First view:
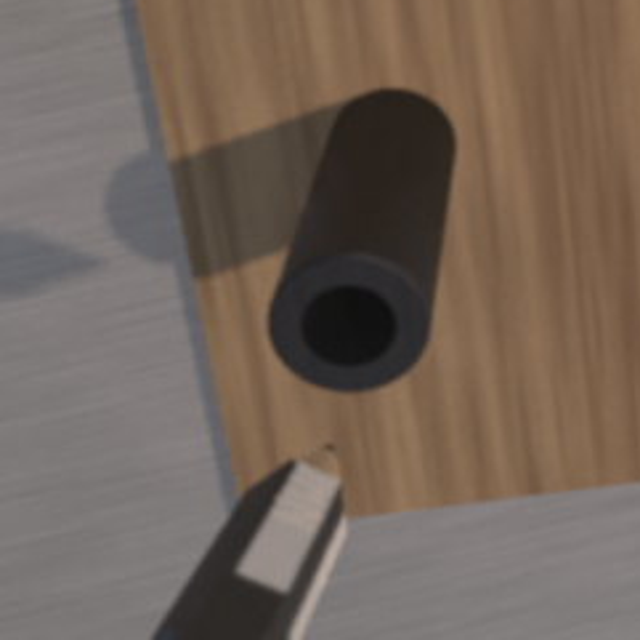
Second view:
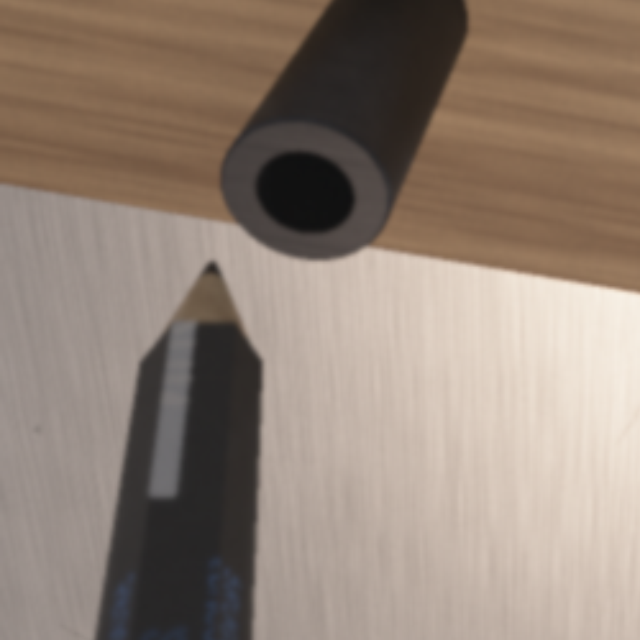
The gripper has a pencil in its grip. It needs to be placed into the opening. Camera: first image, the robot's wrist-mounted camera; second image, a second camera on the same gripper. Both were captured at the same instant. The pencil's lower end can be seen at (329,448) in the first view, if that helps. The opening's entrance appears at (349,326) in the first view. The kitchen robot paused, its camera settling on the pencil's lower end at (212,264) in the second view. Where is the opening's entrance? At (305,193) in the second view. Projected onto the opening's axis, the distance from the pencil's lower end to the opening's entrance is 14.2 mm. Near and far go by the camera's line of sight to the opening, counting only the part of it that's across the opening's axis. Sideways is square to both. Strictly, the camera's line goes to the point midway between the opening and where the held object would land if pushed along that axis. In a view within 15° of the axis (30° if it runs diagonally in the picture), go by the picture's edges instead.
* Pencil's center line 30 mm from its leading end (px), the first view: (242,612)
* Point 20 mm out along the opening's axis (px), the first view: (318,451)
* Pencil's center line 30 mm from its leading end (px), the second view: (187,512)
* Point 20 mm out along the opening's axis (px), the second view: (237,316)
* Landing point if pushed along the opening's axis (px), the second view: (263,181)
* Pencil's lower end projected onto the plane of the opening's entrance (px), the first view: (350,360)
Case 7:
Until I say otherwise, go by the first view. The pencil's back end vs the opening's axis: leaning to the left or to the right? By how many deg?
Left, 6 degrees
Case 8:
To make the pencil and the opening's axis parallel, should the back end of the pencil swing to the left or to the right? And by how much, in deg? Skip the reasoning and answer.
Right, 6 degrees
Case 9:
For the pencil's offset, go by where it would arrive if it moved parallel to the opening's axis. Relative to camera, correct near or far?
Near
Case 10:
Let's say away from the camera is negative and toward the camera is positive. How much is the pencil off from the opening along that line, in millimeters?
-3.9 mm
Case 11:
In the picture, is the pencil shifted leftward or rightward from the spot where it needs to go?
It's shifted rightward.
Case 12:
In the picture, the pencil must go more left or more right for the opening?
More left
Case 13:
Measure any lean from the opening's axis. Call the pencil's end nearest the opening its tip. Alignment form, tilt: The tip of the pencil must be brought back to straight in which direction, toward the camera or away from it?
The tip must be brought back 14° toward the camera.
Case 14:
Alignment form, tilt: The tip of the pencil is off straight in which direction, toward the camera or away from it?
The tip is off straight by 14° away from the camera.
